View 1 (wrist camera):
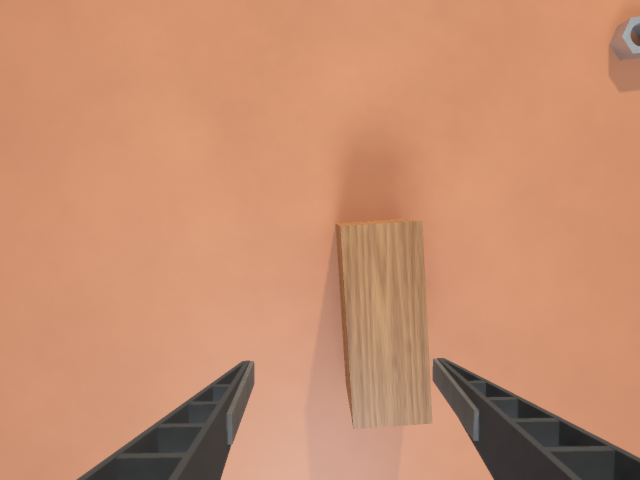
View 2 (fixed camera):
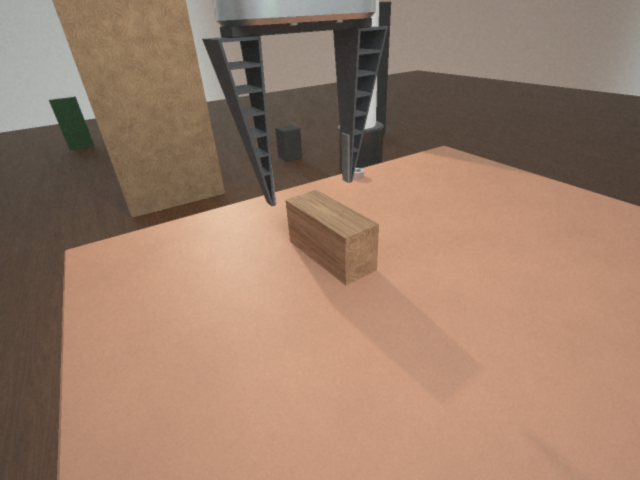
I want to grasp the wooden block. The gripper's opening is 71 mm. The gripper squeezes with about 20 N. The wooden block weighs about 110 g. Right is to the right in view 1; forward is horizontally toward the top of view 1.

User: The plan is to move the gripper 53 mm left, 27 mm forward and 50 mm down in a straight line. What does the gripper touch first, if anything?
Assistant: The wooden block
